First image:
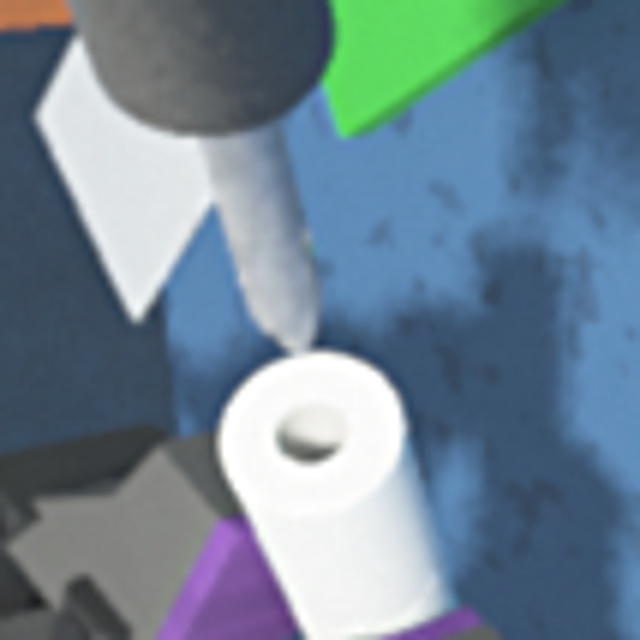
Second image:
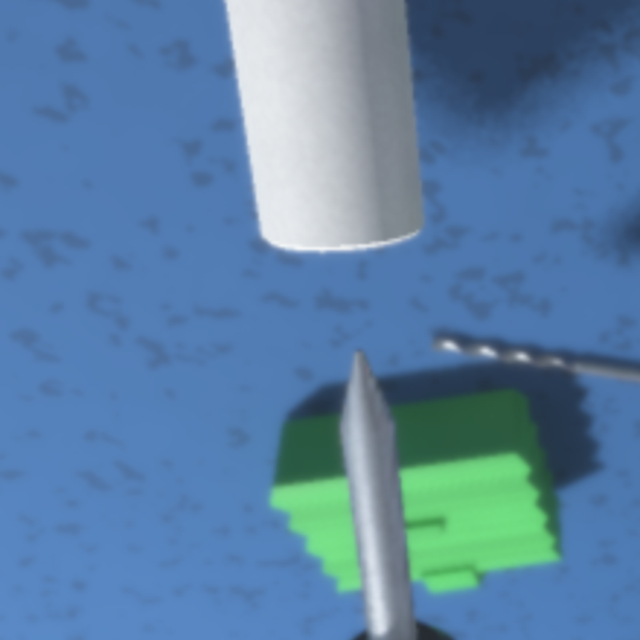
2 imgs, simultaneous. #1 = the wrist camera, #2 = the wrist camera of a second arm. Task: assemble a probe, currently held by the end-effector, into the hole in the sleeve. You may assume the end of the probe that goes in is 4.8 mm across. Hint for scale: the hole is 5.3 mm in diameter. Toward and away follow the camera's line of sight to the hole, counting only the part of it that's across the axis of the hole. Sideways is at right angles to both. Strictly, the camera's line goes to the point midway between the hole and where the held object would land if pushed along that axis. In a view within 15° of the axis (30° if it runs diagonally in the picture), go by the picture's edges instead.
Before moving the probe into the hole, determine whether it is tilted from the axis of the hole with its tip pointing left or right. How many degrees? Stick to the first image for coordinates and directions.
2° left
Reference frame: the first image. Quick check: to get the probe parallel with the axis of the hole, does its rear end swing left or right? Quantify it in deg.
2° left
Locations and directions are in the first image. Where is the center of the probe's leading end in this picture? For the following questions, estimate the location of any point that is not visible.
(301, 353)
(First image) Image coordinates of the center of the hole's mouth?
(311, 430)
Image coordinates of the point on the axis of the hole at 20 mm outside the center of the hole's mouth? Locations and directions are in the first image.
(258, 289)
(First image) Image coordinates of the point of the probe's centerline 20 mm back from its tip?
(255, 187)
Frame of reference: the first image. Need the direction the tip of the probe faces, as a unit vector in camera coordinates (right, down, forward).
[-0.06, 0.50, 0.87]
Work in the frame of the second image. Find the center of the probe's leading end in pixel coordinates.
(359, 350)
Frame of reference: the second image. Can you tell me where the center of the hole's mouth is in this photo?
(345, 232)
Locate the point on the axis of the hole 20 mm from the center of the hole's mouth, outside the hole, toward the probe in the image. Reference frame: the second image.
(371, 451)
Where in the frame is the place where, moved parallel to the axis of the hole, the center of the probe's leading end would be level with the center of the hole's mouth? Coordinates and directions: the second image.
(344, 229)
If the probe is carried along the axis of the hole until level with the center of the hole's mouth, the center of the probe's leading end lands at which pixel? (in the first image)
(328, 425)
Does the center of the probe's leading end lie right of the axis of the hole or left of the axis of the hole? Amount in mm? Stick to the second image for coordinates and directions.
0.1 mm left
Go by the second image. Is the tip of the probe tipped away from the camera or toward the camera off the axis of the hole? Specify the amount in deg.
2° toward
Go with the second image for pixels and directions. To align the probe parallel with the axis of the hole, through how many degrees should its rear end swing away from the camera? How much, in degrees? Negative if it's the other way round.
-2
